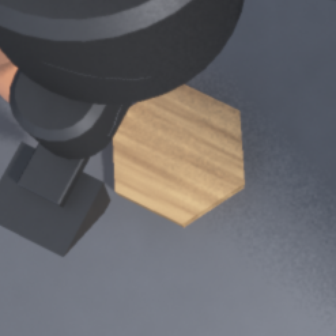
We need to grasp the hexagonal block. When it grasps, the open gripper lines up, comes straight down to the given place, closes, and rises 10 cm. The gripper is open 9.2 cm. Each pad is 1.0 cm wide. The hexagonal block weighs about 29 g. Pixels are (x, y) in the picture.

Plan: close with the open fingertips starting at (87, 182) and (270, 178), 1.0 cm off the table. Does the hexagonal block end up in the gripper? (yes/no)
yes
